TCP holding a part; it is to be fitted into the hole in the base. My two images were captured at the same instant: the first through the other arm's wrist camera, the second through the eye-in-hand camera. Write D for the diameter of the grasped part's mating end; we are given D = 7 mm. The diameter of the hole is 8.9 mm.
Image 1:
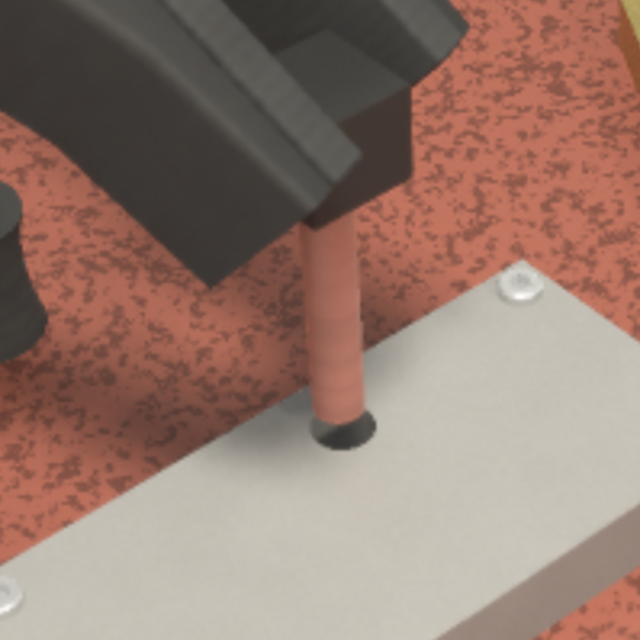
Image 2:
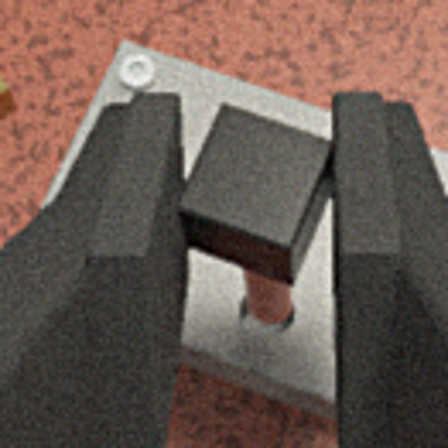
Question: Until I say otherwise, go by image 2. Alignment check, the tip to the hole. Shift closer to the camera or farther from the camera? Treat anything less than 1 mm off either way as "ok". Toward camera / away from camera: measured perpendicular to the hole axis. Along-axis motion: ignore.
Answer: ok
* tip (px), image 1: (338, 405)
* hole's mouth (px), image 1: (343, 426)
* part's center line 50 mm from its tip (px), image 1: (318, 88)
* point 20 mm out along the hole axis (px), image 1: (336, 313)
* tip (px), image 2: (270, 302)
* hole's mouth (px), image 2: (266, 310)
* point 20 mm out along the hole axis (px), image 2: (261, 270)
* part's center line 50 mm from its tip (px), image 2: (256, 177)
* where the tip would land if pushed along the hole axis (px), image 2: (271, 311)
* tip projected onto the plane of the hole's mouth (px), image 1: (340, 430)
